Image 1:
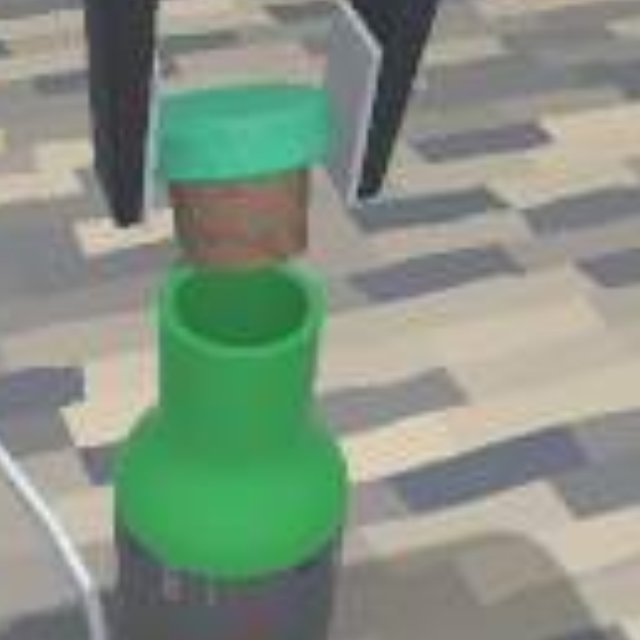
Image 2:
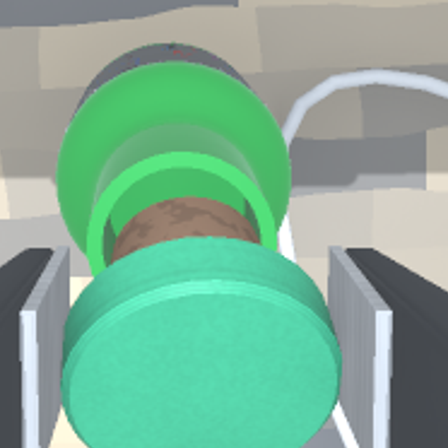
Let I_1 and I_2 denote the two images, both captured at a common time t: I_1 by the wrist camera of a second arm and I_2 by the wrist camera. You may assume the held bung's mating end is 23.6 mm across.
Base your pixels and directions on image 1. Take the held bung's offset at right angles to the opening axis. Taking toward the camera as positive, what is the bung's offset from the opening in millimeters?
1.9 mm

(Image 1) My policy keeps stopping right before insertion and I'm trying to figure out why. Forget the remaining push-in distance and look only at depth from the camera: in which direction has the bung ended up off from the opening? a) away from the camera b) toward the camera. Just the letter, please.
b

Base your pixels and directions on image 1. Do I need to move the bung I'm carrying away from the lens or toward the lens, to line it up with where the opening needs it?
I need to move it away from the lens.

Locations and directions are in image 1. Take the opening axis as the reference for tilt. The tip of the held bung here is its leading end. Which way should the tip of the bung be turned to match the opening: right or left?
Left

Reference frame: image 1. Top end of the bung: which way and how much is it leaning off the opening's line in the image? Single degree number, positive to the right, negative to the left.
-9.2°

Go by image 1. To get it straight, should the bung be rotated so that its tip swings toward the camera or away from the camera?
Away from the camera

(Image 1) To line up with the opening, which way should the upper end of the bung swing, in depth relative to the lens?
Toward the lens
